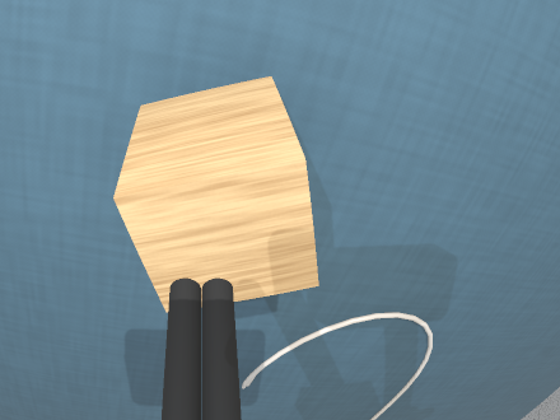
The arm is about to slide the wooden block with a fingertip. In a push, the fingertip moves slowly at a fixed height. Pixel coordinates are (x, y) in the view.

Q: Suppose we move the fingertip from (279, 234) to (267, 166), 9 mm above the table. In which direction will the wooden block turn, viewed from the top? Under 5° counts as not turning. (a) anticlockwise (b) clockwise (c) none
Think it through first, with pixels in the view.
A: In the view, it goes mostly up.
The center of mass is at (222, 187). Projected to the push's height, it's at (220, 157).
The push's line passes right of the center of mass.
Pushing up, right of the center of mass, turns it counterclockwise.
Answer: a
